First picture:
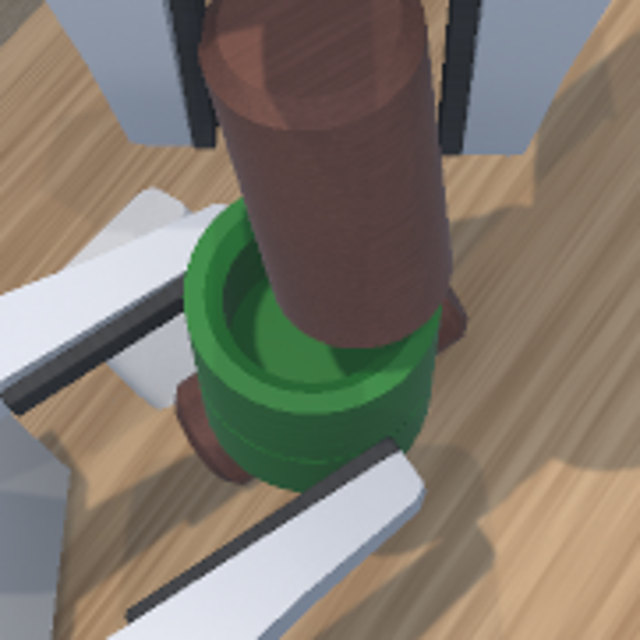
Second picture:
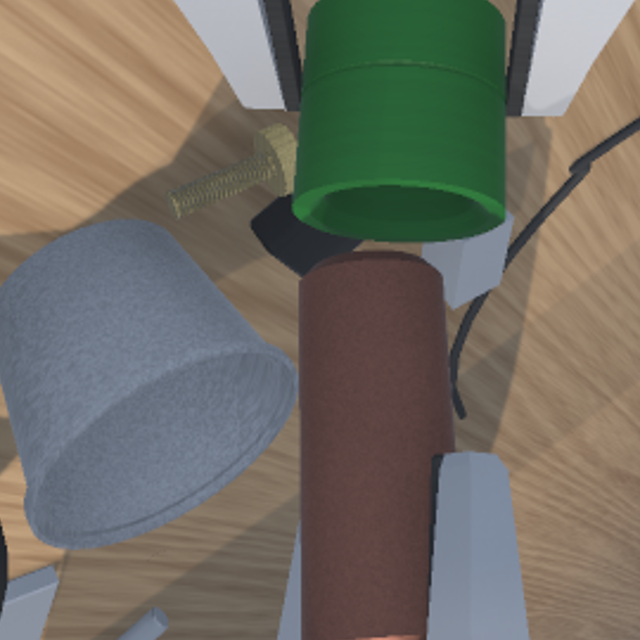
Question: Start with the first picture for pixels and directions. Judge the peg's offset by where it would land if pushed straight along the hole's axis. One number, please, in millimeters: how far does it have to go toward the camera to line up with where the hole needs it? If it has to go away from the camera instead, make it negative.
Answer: -1 mm

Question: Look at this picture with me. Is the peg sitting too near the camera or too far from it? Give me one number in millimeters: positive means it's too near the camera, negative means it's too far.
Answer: +1 mm

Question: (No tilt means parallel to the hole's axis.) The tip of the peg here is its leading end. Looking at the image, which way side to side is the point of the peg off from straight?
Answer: Right

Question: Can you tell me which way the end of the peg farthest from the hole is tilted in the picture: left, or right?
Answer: Left

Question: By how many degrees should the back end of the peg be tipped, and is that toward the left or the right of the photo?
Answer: 5.9°, toward the right.

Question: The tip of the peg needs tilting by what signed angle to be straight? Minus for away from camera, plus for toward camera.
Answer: -2.4°

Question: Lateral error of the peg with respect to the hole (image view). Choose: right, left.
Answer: Right
